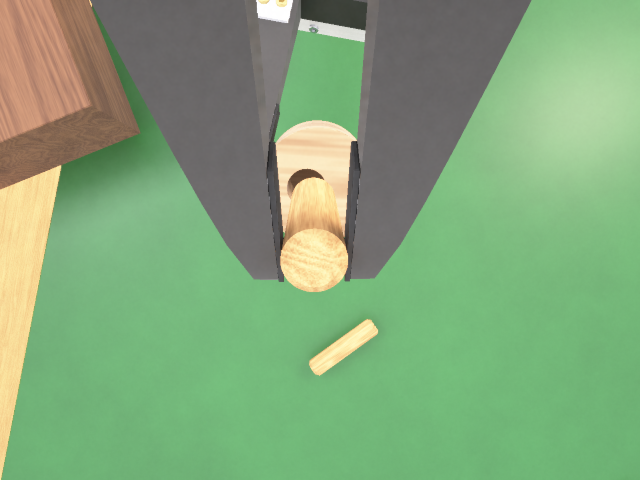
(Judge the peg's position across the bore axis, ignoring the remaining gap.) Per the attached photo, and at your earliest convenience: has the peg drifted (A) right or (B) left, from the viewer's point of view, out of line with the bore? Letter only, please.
A
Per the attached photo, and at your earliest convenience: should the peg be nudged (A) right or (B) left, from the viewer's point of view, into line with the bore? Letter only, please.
B
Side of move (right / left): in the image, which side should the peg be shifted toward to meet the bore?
Left
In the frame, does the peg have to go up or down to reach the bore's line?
It has to go down in the frame.
